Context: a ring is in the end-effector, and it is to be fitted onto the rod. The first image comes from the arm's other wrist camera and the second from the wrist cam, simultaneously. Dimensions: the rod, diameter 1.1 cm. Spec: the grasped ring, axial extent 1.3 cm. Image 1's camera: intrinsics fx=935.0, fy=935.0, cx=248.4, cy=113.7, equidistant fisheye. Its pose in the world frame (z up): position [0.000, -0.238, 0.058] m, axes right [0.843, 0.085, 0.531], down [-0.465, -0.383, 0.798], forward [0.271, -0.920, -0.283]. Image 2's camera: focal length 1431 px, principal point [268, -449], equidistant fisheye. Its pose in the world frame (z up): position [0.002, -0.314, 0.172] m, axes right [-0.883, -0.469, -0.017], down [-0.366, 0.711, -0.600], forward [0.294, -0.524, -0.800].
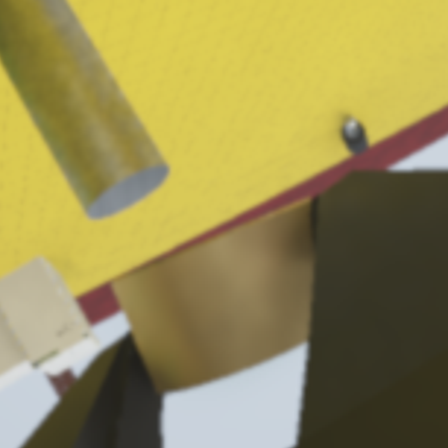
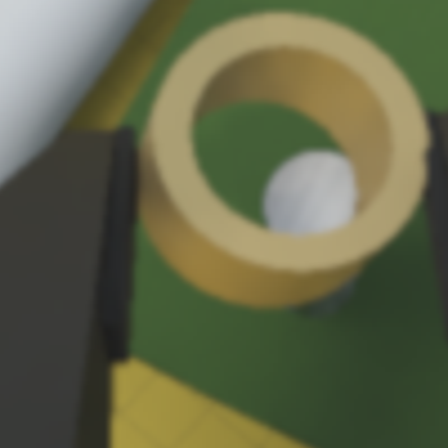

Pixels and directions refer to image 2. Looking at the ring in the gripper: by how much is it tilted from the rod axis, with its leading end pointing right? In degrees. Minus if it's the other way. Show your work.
Leading end at [263, 186]
10 mm back along its center line: [285, 150]
If it were straight, that would be at [260, 163]
The difference has a component of 24.7 px right
At about 11.65 px/mm, that's 24.7 / 11.65 = 2.1 mm
Its rear end leans asin(2.1 / 10) = 12° that way, so its leading end points left
Answer: -12
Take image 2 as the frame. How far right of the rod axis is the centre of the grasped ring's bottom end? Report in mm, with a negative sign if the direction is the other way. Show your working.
Leading end at [263, 186], rod at [320, 204]
Gap along the axis ≈ 9.9 mm
Pushed straight on, it lands at [265, 205]
Its miss has a component of 55.0 px left
Scale that way ≈ 10.16 px/mm
Offset = 55.0 / 10.16 = 5.4 mm
Answer: -5.4
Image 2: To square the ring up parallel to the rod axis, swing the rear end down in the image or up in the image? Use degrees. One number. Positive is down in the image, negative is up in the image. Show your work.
Leading end at [263, 186]
10 mm back along its center line: [285, 150]
If it were straight, that would be at [260, 163]
The difference has a component of 13.9 px up in the image
At about 11.03 px/mm, that's 13.9 / 11.03 = 1.3 mm
Its rear end leans asin(1.3 / 10) = 7° that way, so its leading end points down in the image
Answer: 7
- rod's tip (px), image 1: [128, 192]
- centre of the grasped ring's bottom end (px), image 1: [211, 239]
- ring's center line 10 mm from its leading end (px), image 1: [246, 323]
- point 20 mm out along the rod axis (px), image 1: [221, 343]
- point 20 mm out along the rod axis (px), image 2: [324, 162]
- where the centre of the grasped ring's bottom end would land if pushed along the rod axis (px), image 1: [165, 165]
